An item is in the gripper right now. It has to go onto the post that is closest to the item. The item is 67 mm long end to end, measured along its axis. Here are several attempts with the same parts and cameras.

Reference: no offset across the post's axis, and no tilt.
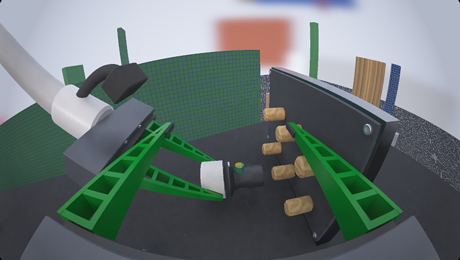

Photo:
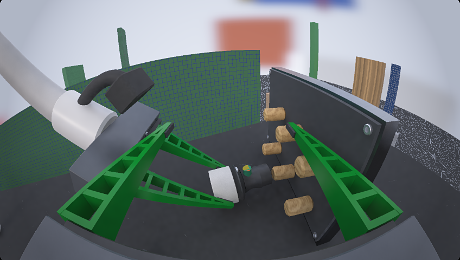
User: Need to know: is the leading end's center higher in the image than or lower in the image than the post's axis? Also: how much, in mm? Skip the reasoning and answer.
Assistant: Higher, 1.1 mm

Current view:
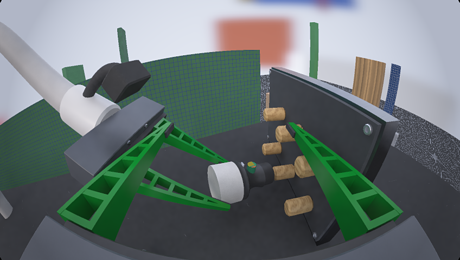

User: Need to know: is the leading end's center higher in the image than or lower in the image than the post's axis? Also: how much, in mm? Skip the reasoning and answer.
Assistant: Higher, 1.8 mm
